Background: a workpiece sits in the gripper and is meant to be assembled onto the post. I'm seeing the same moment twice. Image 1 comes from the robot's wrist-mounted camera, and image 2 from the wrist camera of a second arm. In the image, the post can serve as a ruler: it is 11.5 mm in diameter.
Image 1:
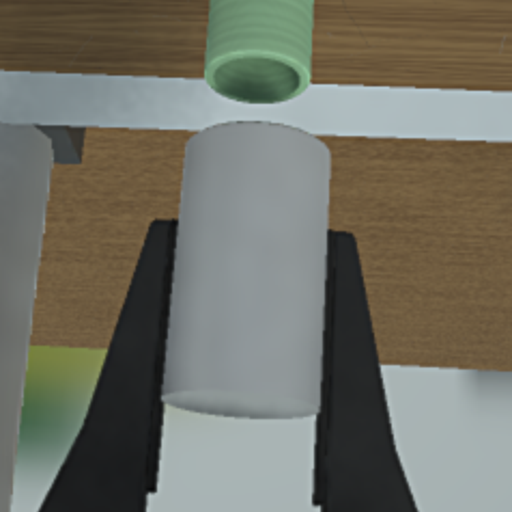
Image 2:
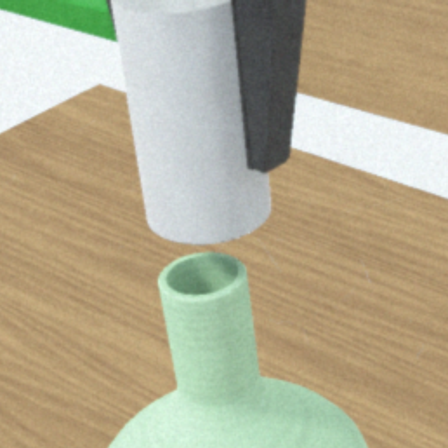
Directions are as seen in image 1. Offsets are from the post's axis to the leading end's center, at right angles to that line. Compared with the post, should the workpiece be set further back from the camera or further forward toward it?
Further forward

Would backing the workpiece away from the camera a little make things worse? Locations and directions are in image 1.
Yes

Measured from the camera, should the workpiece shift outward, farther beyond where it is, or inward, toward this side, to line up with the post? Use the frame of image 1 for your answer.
Inward
